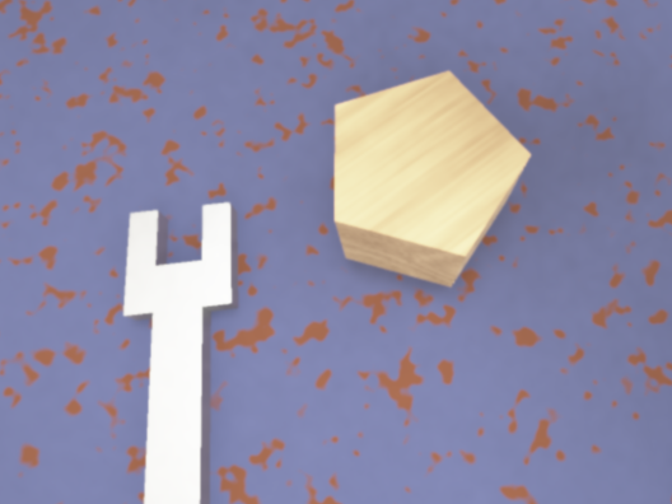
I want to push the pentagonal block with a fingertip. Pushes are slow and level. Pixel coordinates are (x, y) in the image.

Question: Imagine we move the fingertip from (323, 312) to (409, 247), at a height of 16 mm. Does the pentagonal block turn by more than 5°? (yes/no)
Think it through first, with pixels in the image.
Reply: In the image, it goes mostly right.
The center of mass is at (420, 184). Projected to the push's height, it's at (419, 190).
The push's line passes below the center of mass.
Pushing right, below the center of mass, turns it counterclockwise.
Answer: yes
